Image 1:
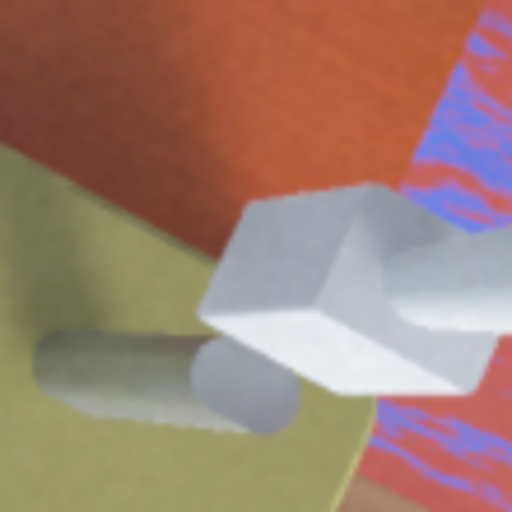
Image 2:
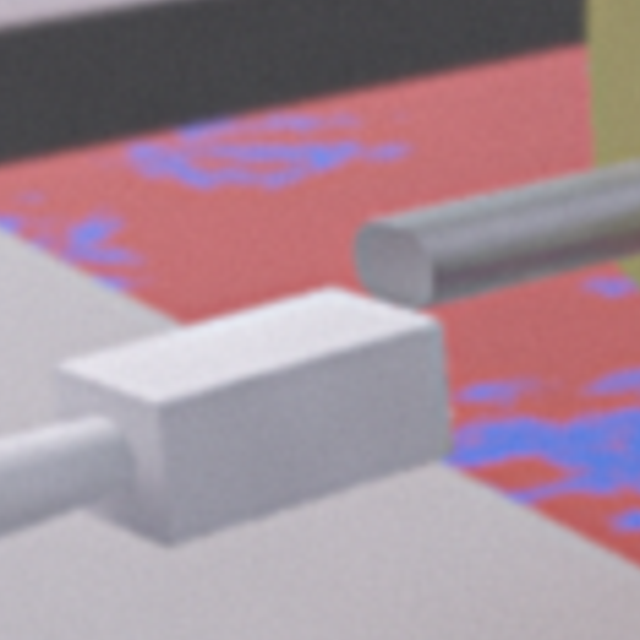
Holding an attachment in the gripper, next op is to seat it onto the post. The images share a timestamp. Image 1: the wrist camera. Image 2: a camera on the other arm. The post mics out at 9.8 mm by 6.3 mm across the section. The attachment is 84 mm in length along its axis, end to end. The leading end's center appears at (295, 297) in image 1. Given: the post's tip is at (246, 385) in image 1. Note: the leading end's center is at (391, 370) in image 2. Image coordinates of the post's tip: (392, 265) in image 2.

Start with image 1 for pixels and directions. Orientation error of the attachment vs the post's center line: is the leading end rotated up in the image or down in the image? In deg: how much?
2° down

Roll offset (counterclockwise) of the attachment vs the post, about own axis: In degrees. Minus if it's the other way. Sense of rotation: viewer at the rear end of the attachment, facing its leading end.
0

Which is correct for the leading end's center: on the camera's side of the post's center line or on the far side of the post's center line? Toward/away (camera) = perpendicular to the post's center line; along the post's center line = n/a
far side

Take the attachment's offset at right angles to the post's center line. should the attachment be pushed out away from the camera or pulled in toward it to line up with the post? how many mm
pulled in toward the camera, 3.8 mm
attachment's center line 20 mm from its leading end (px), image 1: (395, 289)
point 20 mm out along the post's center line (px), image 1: (340, 392)
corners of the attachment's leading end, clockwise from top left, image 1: (248, 197), (394, 278), (341, 395), (193, 316)
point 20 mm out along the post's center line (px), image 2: (166, 319)
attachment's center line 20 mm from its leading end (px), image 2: (168, 437)
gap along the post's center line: 0.3 mm
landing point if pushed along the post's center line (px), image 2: (395, 369)
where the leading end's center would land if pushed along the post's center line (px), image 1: (293, 297)
